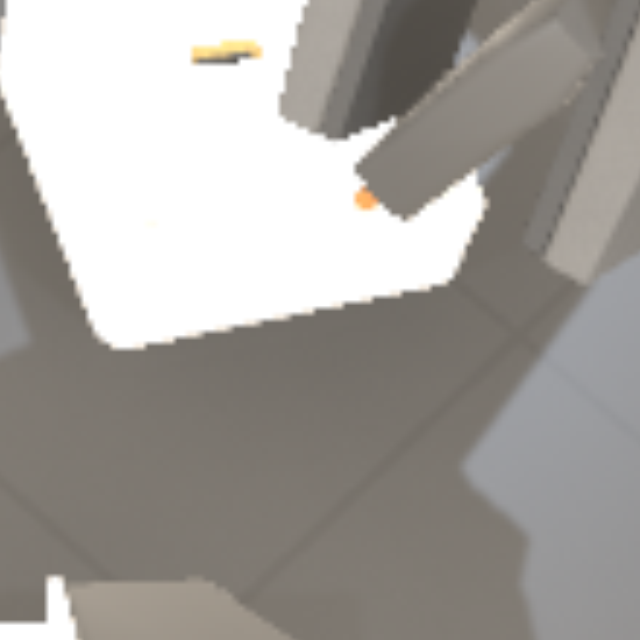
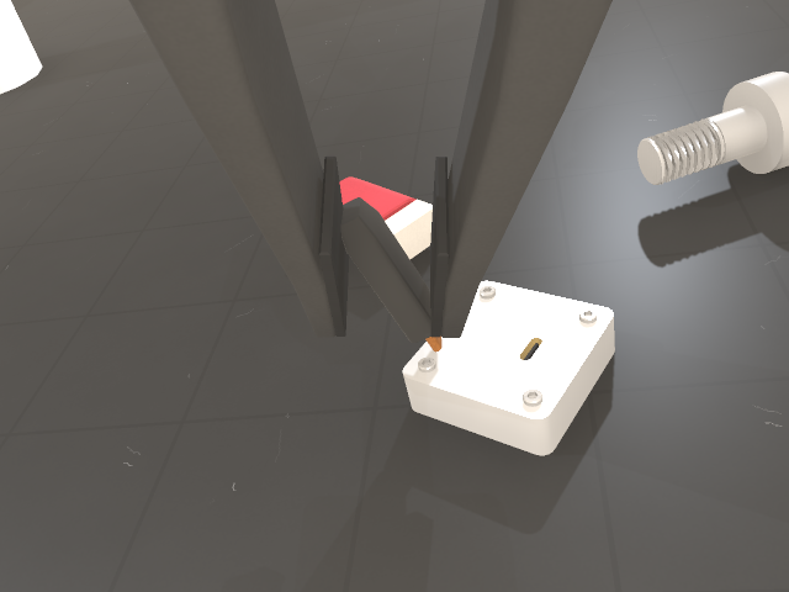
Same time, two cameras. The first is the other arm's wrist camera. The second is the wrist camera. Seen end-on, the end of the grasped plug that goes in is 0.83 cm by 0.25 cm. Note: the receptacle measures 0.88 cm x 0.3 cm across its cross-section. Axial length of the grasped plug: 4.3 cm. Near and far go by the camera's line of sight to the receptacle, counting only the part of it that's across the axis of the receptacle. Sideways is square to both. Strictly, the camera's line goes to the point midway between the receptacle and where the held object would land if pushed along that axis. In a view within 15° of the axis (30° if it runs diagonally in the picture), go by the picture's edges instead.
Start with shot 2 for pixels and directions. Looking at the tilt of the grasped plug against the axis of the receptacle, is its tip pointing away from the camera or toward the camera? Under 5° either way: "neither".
neither

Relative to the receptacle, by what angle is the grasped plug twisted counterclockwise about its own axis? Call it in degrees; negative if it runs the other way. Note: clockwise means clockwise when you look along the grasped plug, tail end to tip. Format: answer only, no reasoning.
+34

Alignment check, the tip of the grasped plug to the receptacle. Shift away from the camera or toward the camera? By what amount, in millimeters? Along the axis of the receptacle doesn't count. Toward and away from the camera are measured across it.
toward, 5.6 mm

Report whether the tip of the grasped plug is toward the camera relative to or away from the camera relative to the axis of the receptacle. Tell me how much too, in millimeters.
away, 5.6 mm

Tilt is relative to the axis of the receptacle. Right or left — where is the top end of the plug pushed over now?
It is pushed over to the left.
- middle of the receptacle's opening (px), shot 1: (226, 52)
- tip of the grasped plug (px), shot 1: (378, 186)
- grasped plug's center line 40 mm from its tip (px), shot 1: (580, 26)
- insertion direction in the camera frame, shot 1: [-0.04, 0.41, 0.91]
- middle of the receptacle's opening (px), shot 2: (530, 348)
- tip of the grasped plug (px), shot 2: (437, 341)
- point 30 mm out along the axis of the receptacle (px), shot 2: (518, 249)
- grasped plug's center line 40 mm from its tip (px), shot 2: (357, 223)
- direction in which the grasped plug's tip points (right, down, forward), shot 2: [0.49, 0.71, 0.51]
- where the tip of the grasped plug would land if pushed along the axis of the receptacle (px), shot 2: (439, 348)
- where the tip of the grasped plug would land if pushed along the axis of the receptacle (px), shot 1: (372, 200)

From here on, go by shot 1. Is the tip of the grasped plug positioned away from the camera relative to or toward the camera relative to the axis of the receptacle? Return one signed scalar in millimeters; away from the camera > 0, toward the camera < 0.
-12.4

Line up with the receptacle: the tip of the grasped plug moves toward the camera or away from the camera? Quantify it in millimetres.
away, 12.4 mm
